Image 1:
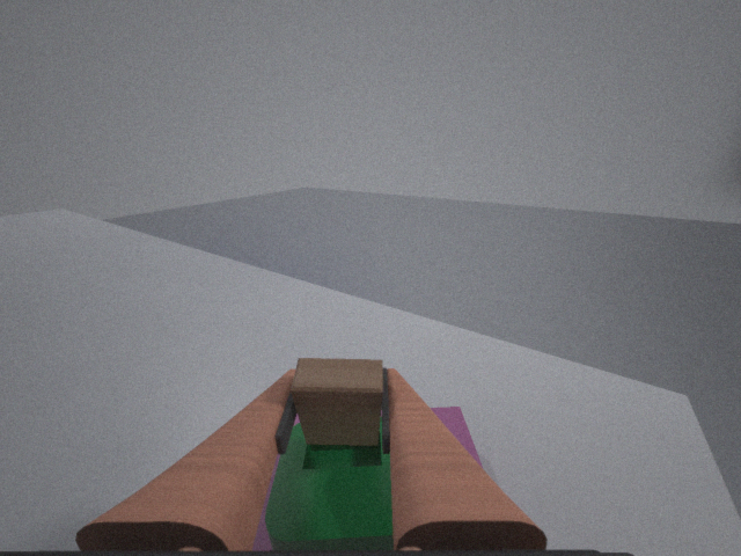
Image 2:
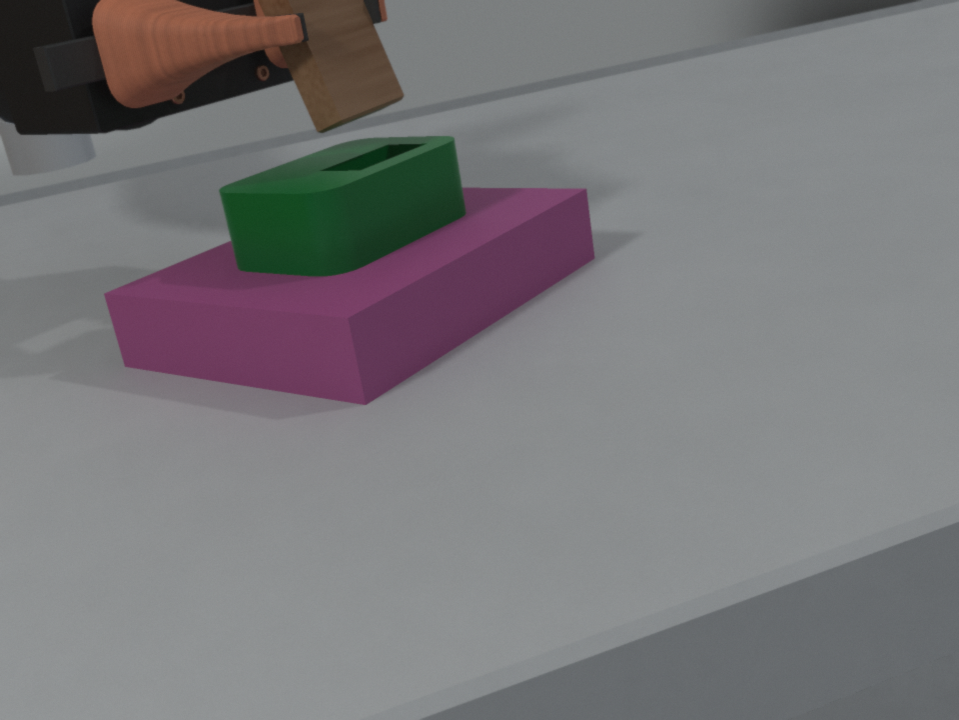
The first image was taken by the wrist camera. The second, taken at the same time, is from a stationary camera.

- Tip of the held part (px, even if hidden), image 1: x=343, y=430
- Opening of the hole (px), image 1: x=343, y=448
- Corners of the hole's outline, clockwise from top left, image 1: x=308, y=434, x=379, y=430, x=382, y=465, x=302, y=469
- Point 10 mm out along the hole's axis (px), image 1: x=342, y=431
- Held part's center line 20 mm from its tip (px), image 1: x=341, y=405
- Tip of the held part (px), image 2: x=362, y=116
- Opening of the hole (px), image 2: x=374, y=156
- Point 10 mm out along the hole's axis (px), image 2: x=368, y=121
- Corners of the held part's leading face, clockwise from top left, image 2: x=322, y=133, x=343, y=123, x=401, y=99, x=380, y=110
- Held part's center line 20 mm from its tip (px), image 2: x=332, y=48
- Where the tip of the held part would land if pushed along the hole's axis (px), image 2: x=370, y=157
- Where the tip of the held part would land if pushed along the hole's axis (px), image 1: x=345, y=451
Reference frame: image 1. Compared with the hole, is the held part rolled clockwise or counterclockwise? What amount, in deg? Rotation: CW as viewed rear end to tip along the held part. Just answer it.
3 deg clockwise
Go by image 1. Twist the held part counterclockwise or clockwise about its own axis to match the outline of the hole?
Counterclockwise
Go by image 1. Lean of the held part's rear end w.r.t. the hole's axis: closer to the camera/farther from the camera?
Closer
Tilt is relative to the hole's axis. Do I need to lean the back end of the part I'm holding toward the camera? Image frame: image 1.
No.
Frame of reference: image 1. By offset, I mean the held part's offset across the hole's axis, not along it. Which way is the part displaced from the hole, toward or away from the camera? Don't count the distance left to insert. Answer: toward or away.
toward
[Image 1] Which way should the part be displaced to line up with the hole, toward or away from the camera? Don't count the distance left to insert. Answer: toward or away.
away
